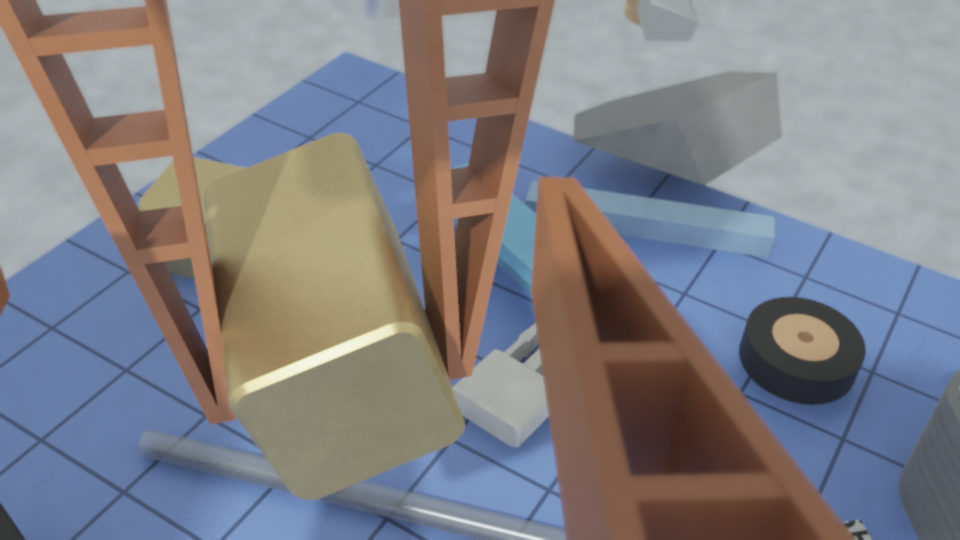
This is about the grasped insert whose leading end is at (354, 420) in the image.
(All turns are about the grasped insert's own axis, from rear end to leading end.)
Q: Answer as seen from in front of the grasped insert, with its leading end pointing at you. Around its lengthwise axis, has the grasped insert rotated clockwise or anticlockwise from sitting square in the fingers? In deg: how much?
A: anticlockwise, 18°
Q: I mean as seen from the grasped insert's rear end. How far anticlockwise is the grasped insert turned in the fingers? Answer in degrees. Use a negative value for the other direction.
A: -18
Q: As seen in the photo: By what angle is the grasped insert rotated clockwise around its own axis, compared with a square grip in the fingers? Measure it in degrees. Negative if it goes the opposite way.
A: -18
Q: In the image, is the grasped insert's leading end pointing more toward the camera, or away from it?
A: toward
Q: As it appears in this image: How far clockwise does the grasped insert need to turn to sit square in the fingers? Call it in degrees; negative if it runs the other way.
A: 18
